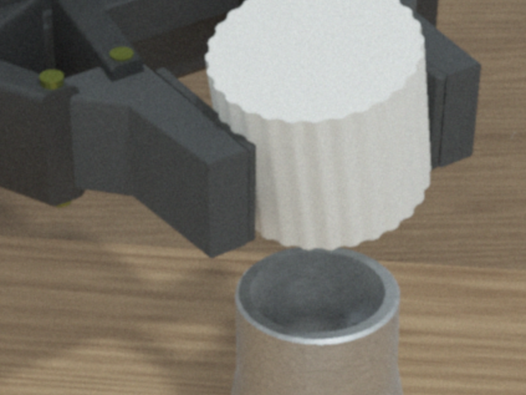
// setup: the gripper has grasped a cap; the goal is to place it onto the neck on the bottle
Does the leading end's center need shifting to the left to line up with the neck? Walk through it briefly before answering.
Leading end at [328, 175], neck at [317, 290]
Gap along the axis ≈ 31.1 mm
Pushed straight on, it lands at [326, 304]
Its miss has a component of 9.4 px to the right
Scale that way ≈ 4.88 px/mm
Offset = 9.4 / 4.88 = 1.9 mm
Answer: Yes
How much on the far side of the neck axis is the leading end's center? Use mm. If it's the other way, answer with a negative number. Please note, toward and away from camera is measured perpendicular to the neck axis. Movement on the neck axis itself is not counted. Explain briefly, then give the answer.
Leading end at [328, 175], neck at [317, 290]
Gap along the axis ≈ 31.1 mm
Pushed straight on, it lands at [326, 304]
Its miss has a component of 13.7 px nearer to the camera
Scale that way ≈ 2.91 px/mm
Offset = 13.7 / 2.91 = 4.7 mm
Answer: -4.7
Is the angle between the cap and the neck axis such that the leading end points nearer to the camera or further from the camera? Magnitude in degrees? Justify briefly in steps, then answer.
Leading end at [328, 175]
30 mm back along its center line: [314, 56]
If it were straight, that would be at [329, 38]
The difference has a component of 15.5 px nearer to the camera
At about 2.67 px/mm, that's 15.5 / 2.67 = 5.8 mm
Its top leans asin(5.8 / 30) = 11° that way, so its leading end points further from the camera
Answer: Further, 11 degrees
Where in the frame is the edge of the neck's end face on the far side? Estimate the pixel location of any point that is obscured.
[318, 245]
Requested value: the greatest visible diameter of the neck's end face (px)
158 px
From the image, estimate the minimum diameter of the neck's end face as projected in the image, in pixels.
93 px
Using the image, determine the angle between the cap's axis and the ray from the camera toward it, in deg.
46 degrees
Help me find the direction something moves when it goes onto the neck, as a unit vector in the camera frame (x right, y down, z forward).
[0.03, 0.80, 0.60]
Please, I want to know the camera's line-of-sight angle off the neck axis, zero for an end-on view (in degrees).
54 degrees
